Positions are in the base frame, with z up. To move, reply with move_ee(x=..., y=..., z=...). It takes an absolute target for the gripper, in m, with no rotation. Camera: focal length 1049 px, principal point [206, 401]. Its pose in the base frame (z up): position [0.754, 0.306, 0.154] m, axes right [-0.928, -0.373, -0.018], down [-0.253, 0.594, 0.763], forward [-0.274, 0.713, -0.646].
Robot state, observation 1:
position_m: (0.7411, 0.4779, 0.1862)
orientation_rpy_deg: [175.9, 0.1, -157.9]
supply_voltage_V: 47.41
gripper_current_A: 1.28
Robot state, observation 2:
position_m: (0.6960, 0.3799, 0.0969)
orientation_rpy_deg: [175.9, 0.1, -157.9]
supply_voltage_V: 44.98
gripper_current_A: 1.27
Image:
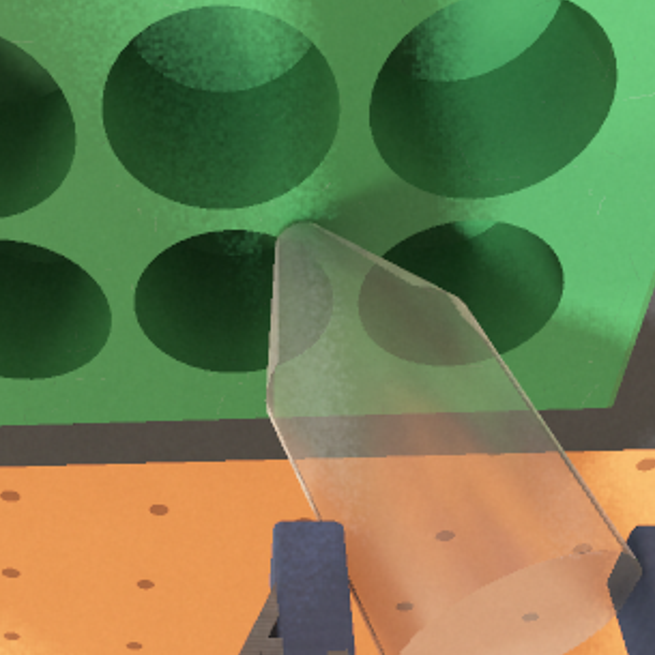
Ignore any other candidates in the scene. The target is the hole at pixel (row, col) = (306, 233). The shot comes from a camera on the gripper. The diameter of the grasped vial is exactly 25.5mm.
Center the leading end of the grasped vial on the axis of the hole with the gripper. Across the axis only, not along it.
move_ee(x=0.6987, y=0.3948, z=0.0969)
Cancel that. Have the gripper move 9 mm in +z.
move_ee(x=0.6960, y=0.3799, z=0.1059)
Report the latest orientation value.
[175.9, 0.1, -157.9]
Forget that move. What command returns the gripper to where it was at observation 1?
move_ee(x=0.7411, y=0.4779, z=0.1862)
